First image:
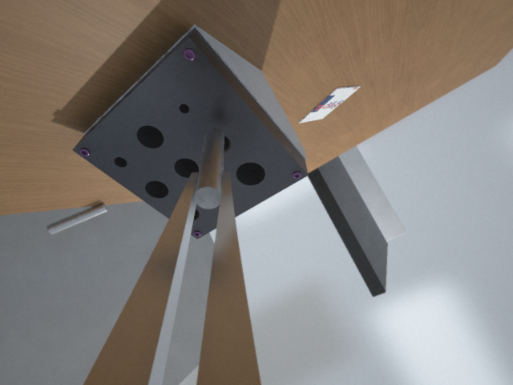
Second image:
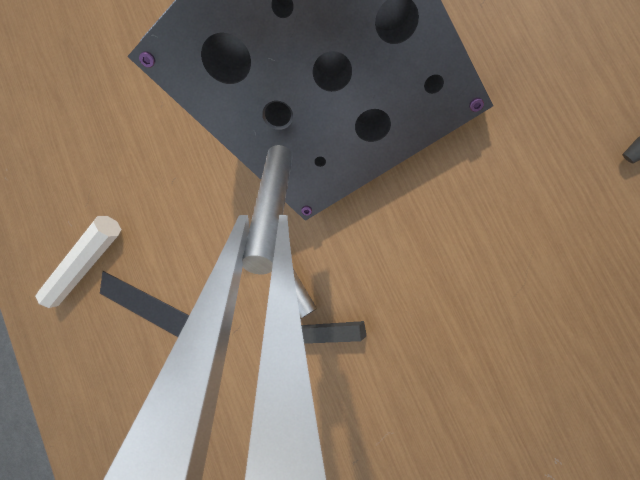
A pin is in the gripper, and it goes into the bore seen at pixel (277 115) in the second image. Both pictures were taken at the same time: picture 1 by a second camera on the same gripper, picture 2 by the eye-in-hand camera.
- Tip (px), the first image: (214, 137)
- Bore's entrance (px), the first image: (220, 144)
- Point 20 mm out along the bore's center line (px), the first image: (217, 163)
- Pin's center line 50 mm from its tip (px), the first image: (209, 187)
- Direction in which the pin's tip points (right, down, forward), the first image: [-0.07, -0.56, 0.82]
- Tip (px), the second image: (280, 155)
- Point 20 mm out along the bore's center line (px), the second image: (273, 139)
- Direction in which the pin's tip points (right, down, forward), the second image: [0.06, -0.77, 0.63]
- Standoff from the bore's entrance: 12.4 mm
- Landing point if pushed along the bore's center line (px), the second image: (282, 140)
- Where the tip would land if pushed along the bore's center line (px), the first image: (216, 126)
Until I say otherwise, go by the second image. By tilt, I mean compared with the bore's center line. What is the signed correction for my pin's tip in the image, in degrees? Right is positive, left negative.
-2°
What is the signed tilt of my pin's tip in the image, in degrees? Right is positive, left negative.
2°
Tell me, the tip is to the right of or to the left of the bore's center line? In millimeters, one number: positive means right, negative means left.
+3.5
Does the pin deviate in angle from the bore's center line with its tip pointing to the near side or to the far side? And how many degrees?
Near side, 7 degrees
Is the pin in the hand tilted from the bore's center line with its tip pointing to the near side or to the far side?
Near side
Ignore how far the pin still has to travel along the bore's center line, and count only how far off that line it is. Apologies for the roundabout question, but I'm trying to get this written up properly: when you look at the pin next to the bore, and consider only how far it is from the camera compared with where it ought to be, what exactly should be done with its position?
Move it closer to the camera
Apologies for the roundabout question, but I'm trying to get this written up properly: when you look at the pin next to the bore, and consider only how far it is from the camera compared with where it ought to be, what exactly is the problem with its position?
It's too far from the camera
